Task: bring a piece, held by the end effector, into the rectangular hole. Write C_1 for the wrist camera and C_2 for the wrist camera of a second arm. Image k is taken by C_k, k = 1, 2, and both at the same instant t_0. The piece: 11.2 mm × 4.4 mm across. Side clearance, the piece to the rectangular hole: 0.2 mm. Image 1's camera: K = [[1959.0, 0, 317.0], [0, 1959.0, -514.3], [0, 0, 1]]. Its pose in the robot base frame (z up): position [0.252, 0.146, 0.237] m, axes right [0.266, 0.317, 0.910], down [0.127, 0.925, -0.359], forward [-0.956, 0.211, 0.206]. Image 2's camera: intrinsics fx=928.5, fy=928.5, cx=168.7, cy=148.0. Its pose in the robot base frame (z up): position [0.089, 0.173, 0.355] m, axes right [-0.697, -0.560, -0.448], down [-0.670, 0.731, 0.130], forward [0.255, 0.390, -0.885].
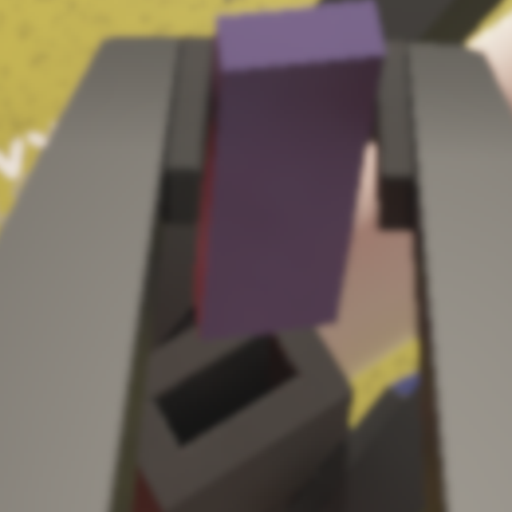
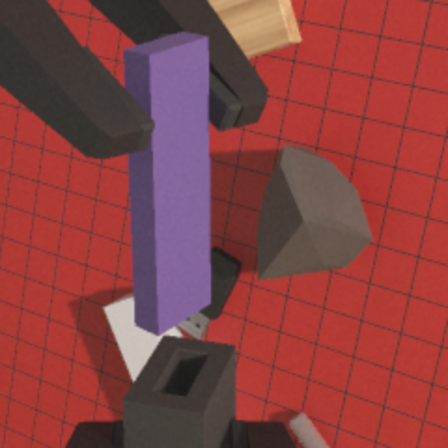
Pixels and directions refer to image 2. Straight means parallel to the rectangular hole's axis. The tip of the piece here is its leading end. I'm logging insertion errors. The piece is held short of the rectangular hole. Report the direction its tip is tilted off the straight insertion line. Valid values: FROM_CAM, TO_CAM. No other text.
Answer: FROM_CAM
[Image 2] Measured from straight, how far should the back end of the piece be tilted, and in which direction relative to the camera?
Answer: 2°, away from the camera
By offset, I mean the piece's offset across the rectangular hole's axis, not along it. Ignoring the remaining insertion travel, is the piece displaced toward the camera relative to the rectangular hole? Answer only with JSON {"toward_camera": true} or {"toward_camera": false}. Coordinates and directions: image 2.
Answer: {"toward_camera": true}
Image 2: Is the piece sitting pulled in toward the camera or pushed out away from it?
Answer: Pulled in toward the camera, 3 mm.
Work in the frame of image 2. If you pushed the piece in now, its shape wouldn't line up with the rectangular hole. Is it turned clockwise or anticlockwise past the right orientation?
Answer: It's turned clockwise past it.
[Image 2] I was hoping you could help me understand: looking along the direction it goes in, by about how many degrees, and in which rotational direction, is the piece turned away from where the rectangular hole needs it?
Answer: 23° clockwise
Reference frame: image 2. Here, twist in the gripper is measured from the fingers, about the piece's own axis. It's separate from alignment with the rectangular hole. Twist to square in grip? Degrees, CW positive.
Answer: +10°
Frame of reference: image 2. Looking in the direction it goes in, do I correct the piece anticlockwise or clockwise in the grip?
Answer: clockwise
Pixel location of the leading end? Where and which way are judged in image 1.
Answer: [265, 306]
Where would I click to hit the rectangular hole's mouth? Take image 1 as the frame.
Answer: [226, 387]
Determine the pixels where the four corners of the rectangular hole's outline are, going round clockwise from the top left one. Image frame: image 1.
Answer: [152, 399], [269, 328], [298, 375], [180, 449]
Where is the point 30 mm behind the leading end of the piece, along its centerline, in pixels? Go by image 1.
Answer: [290, 107]
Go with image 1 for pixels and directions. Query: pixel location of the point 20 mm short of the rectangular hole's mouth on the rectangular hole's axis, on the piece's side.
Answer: [231, 280]
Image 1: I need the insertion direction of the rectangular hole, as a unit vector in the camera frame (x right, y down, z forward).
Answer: [-0.05, 0.73, 0.68]
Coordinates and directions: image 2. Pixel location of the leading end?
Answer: [173, 314]
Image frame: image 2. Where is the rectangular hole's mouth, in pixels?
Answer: [182, 371]
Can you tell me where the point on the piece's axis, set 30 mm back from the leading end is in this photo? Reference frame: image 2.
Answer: [168, 112]
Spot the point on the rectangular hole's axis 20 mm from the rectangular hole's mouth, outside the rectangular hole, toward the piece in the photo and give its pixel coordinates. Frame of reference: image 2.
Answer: [179, 247]
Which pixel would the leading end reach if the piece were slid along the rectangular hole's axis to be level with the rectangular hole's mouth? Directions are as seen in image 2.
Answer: [175, 383]
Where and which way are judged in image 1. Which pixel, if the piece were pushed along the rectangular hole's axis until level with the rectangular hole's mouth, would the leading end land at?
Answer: [260, 365]
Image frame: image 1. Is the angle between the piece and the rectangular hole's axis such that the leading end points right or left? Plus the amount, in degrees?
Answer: Left, 1°
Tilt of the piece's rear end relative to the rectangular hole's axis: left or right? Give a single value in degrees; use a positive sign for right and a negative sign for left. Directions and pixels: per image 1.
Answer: 1
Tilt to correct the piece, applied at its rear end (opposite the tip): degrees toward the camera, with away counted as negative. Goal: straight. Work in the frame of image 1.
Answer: 2°
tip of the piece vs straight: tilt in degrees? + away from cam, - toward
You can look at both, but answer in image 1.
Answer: -2°
